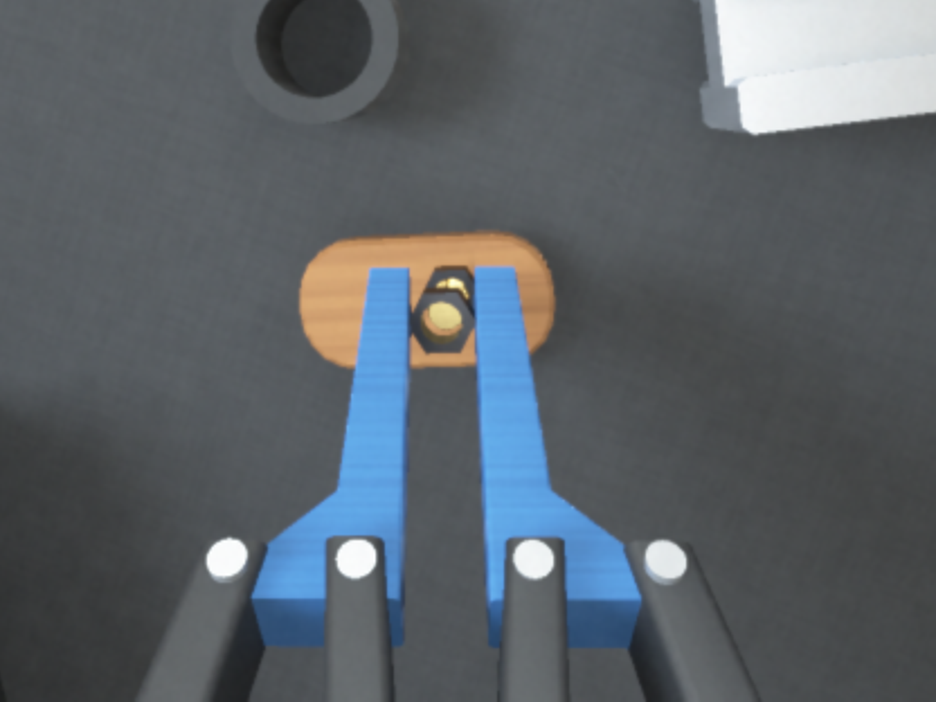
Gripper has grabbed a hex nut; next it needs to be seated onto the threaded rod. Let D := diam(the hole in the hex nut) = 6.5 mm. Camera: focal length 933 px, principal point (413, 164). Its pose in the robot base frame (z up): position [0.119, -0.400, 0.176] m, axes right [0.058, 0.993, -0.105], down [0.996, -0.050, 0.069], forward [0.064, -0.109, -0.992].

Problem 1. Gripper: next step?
It's lined up and straight, so guide it straight on.
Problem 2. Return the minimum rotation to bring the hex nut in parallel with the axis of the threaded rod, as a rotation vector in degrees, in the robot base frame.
[0, 0, 0]
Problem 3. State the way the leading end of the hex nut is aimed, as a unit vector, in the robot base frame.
[0.00, 0.00, -1.00]
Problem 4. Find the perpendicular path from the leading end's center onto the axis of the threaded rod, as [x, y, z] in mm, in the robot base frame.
[0.0, 0.2, 0.0]
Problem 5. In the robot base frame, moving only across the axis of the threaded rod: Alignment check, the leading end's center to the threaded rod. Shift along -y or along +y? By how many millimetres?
0.2 mm +y
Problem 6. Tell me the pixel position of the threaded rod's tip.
(445, 312)
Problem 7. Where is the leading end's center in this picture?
(443, 315)
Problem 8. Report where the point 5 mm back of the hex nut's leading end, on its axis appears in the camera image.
(441, 323)
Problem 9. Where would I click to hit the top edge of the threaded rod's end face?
(445, 295)
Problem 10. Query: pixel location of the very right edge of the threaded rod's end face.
(463, 313)
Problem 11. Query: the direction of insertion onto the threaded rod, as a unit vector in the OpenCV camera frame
[0.11, -0.07, 0.99]
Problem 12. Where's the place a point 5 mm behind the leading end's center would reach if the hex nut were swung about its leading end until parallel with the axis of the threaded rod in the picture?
(441, 323)
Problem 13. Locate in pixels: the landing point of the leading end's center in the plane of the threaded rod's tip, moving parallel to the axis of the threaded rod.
(444, 312)
